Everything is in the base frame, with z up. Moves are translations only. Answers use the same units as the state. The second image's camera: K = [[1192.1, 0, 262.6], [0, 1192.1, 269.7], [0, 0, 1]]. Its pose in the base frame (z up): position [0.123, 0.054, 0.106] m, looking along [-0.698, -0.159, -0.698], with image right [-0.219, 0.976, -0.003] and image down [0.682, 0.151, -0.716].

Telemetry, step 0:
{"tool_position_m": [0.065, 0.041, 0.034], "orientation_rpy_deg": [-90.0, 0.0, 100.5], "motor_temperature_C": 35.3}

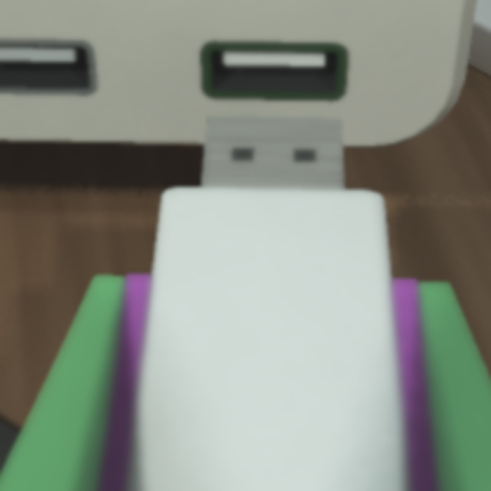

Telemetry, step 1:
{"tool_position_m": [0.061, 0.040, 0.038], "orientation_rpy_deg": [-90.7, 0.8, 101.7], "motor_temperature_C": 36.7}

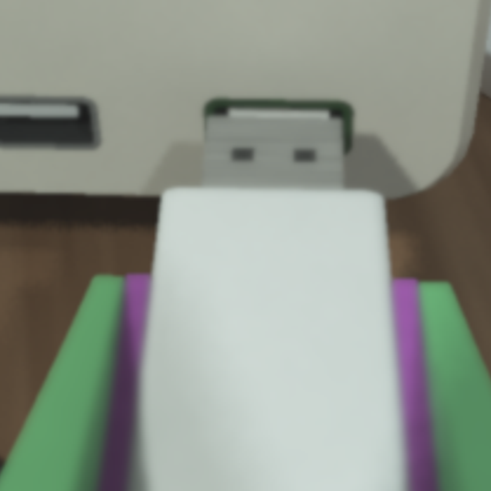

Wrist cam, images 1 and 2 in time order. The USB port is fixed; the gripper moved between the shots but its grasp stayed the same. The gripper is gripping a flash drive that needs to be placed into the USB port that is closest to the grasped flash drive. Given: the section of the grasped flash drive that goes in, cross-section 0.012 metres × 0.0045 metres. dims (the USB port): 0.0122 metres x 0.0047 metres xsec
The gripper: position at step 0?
[0.065, 0.041, 0.034]
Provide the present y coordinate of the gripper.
0.040 m
